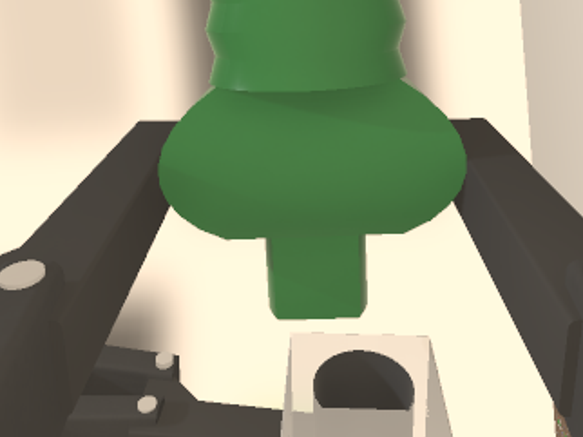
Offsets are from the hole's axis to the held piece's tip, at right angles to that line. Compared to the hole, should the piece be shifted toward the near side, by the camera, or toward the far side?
Toward the near side, 4.3 mm.

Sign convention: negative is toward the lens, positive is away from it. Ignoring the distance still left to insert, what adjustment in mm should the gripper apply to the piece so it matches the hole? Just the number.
-4.3

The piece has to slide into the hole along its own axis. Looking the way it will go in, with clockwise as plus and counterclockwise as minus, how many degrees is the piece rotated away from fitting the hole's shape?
-2.2°

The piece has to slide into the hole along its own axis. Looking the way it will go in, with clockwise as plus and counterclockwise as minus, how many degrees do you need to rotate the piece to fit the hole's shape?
+2.2°

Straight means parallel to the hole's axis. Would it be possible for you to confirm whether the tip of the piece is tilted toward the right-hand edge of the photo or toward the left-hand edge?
It is tilted toward the right-hand edge.

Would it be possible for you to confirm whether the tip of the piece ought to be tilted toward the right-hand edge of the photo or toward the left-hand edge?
It ought to be tilted toward the left-hand edge.

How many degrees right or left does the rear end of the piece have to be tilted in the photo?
2.3° right.

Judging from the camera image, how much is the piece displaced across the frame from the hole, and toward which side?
8.6 mm toward the left

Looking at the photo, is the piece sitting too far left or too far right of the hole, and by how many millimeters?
Too far left, 8.6 mm

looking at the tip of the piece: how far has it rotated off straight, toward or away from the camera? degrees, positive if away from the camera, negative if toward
-6.3°
